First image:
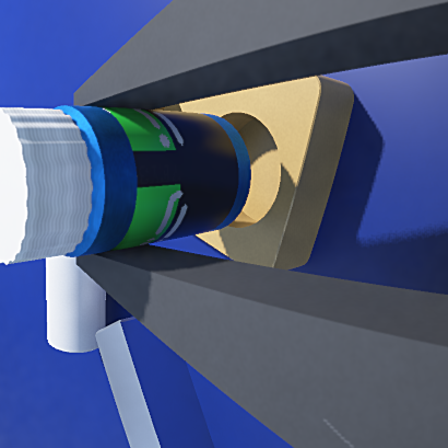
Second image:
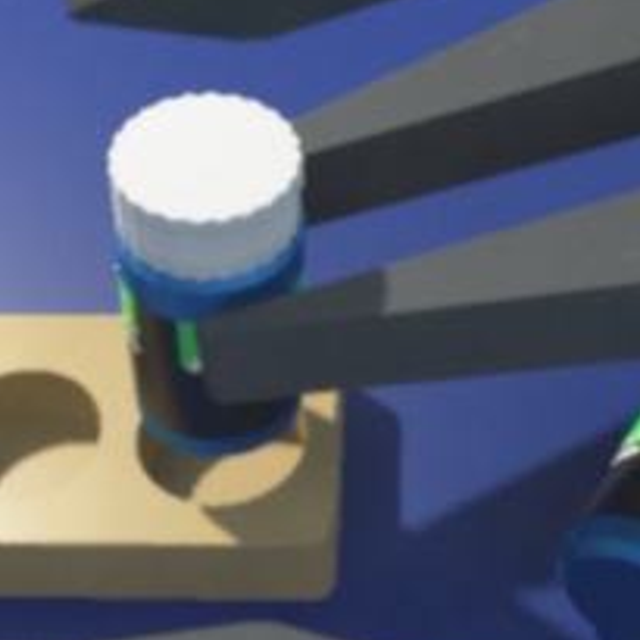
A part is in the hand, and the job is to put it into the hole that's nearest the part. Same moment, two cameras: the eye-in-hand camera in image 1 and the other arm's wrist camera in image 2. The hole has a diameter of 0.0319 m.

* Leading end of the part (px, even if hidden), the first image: (209, 172)
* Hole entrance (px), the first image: (234, 169)
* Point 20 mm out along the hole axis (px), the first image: (179, 170)
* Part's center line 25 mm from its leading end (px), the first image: (133, 177)
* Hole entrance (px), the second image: (220, 434)
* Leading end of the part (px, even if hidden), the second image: (220, 397)
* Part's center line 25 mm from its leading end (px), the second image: (214, 302)
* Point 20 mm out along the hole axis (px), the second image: (208, 363)
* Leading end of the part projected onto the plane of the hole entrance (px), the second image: (226, 434)
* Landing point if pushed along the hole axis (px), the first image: (237, 171)

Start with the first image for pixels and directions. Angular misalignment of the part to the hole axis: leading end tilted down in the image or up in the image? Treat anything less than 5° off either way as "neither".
neither

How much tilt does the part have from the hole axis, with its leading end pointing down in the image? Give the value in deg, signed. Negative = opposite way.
-1

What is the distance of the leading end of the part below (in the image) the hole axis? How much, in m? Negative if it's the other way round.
0.0005

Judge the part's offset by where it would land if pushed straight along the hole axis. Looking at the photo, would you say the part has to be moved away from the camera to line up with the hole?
Yes

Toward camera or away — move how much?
1.0 mm away from the camera.

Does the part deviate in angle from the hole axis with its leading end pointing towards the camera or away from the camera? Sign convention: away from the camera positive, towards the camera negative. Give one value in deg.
4
